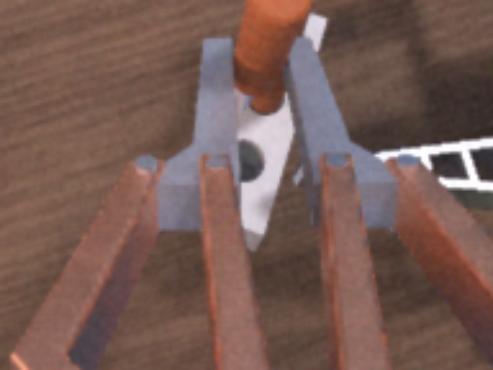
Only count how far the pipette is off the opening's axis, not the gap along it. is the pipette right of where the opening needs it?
no
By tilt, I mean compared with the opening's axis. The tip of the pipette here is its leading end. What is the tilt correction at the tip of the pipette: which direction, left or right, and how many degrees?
Right, 4°
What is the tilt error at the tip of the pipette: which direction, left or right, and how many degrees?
Left, 4°
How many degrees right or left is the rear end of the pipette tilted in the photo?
4° right.
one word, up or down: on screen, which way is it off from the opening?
up
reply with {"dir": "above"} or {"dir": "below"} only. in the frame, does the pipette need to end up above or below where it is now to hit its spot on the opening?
{"dir": "below"}
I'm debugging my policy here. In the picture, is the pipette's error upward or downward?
Upward
